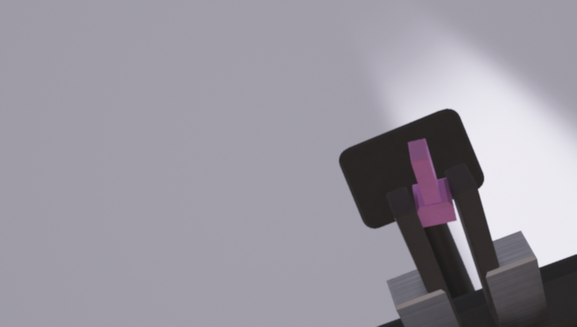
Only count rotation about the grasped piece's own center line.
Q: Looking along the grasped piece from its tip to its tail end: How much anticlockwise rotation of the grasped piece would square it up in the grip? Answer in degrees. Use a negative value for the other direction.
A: 11
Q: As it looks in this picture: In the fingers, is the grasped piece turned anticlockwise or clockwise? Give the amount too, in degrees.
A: Clockwise, 11 deg
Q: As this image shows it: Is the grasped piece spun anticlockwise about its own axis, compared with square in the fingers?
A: No
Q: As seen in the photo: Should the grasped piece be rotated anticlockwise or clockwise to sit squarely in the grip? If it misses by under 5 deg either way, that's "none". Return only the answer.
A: Anticlockwise
